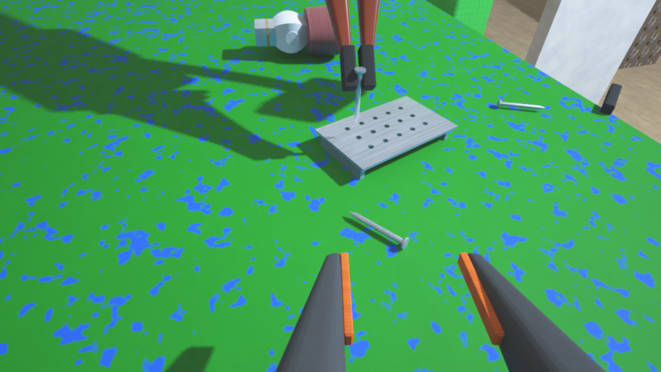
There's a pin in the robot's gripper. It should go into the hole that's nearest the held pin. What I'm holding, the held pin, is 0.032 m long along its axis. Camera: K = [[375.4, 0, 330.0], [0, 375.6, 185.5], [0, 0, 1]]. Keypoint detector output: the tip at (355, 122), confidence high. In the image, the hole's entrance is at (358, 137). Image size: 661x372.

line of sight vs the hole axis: 55.8 degrees
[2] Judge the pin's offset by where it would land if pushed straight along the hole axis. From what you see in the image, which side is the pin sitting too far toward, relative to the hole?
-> The left
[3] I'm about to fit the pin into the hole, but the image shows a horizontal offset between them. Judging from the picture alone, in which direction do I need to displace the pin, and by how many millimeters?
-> Right, 2 mm.
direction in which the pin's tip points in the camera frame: [-0.02, 0.74, 0.67]
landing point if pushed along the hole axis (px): (354, 136)
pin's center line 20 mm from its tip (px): (358, 90)
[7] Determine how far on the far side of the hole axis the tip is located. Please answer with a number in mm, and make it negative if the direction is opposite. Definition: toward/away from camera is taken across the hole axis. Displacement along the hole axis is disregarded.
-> 0
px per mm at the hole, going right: 1.7
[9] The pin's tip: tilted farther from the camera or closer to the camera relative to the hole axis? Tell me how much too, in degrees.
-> 0.0 degrees
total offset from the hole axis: 2 mm
